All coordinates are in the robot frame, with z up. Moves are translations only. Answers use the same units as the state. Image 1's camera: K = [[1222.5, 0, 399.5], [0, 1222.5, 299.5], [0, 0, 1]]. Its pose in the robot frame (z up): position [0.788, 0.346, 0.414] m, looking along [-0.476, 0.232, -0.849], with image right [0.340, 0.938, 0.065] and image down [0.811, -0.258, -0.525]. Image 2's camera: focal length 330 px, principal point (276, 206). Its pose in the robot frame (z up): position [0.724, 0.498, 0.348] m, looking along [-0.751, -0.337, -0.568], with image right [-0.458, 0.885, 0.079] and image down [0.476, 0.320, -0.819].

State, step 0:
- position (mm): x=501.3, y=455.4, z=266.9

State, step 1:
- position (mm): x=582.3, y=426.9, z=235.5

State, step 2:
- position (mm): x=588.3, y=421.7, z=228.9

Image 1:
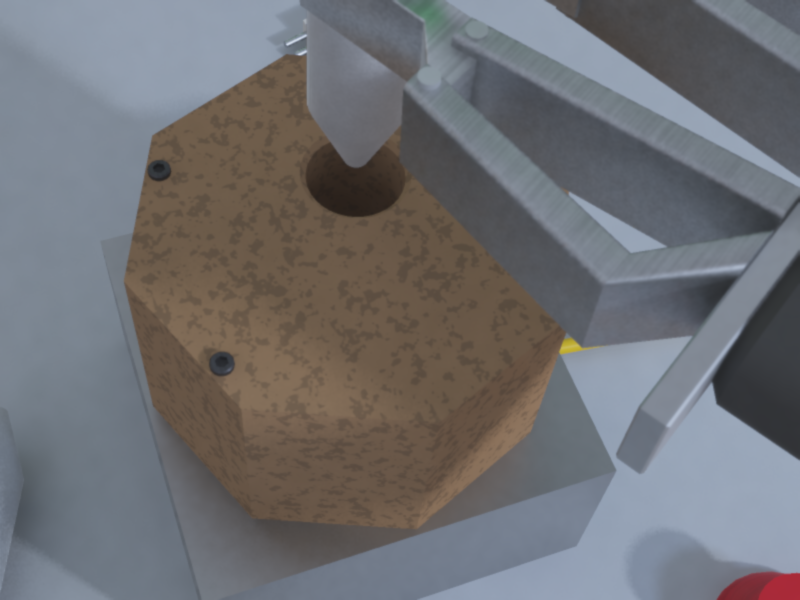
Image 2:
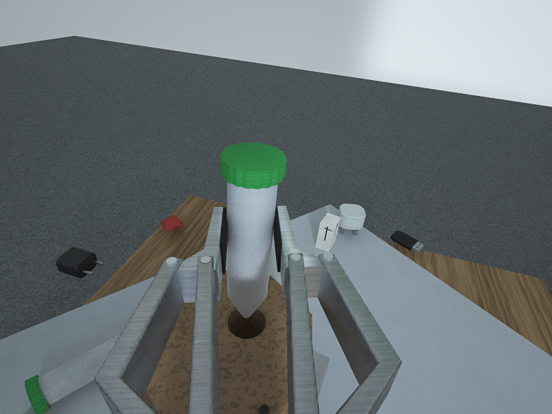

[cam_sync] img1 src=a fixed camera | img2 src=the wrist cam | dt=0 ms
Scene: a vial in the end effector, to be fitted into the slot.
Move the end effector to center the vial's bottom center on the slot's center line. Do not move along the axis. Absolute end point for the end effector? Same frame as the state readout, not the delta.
x=588.0, y=422.1, z=228.9

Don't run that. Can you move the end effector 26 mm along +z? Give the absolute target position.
x=588.3, y=421.7, z=254.9
